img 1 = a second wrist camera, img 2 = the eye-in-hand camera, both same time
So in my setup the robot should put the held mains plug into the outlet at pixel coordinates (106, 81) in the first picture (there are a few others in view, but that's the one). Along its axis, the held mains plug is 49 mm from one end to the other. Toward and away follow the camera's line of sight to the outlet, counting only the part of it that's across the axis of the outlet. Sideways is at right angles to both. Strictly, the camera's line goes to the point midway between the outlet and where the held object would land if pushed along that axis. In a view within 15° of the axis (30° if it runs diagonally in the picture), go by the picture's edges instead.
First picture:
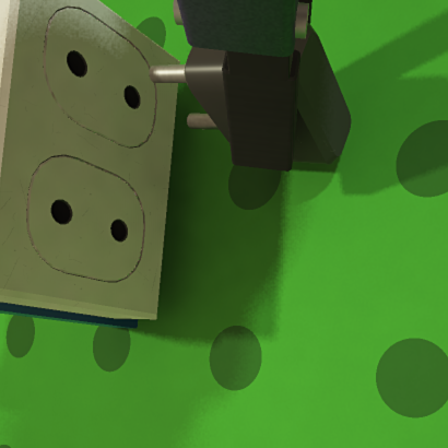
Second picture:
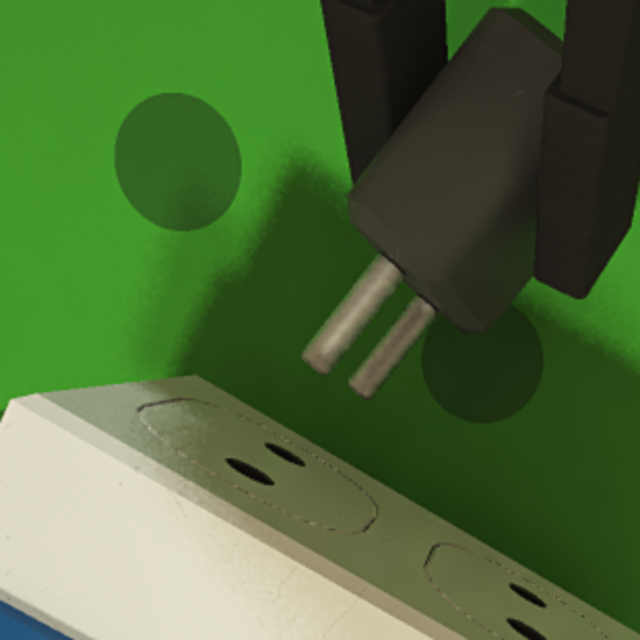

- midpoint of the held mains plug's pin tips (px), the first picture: (172, 98)
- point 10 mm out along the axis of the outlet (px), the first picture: (131, 73)
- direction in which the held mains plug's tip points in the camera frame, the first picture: [-0.86, -0.21, 0.47]
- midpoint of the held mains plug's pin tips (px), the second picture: (336, 380)
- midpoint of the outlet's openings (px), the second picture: (268, 462)
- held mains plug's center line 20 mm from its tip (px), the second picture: (426, 266)
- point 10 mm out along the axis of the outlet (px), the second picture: (304, 394)
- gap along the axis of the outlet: 11.9 mm
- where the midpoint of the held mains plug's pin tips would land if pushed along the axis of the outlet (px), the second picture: (297, 454)
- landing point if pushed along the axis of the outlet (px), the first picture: (143, 106)
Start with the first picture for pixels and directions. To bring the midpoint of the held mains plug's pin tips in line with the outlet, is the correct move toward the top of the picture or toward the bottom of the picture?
up
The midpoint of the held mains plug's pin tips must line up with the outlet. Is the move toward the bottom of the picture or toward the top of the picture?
up
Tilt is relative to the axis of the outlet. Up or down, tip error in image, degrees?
Up 10°
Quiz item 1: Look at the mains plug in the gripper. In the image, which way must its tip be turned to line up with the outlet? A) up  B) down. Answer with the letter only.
B
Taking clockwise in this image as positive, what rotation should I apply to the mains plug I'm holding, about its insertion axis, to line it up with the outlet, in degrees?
-15°
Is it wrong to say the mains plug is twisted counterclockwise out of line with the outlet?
Yes
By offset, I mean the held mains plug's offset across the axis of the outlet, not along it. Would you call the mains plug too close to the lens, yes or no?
No
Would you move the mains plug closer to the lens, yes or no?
Yes
